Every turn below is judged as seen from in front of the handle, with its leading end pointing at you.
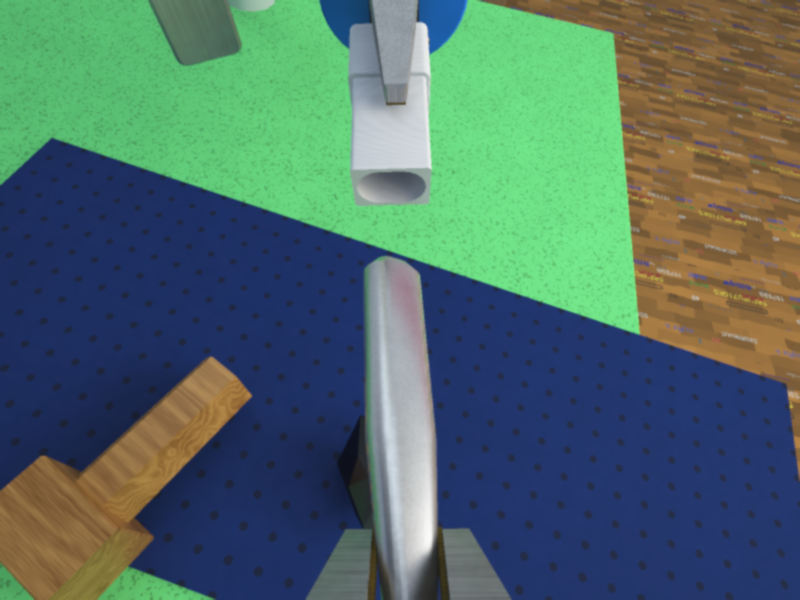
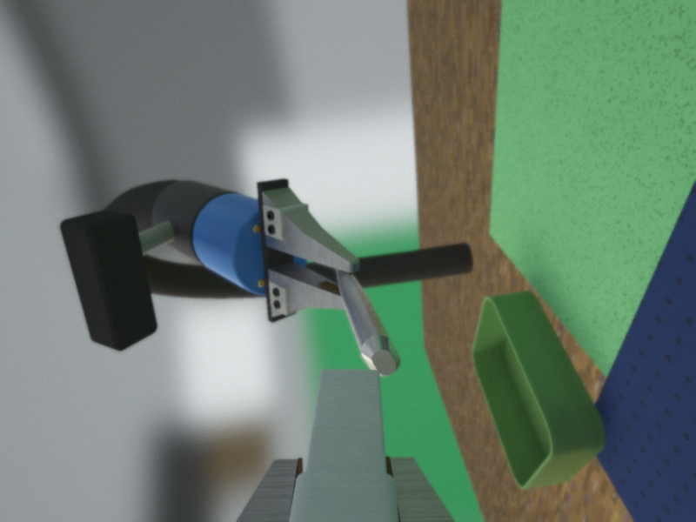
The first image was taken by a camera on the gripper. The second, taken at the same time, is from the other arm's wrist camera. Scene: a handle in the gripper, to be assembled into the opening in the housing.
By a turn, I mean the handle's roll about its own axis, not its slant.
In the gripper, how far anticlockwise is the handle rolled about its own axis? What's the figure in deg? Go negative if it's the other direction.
+28

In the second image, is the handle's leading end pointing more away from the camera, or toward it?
Toward

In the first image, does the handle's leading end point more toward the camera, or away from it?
Away
